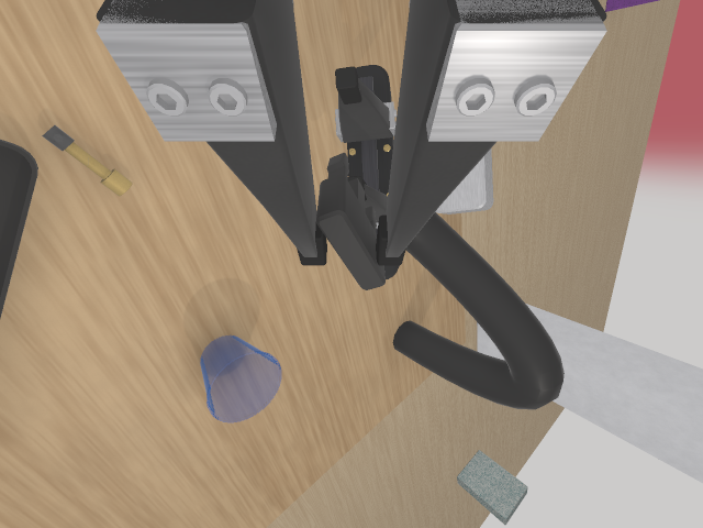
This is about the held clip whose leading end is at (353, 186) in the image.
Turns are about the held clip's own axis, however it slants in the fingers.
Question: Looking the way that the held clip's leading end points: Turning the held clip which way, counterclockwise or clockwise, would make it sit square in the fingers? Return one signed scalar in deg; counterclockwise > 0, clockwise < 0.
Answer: -24
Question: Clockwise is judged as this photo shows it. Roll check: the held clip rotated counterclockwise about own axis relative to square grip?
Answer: yes
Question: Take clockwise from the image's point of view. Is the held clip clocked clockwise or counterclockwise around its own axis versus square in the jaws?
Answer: counterclockwise
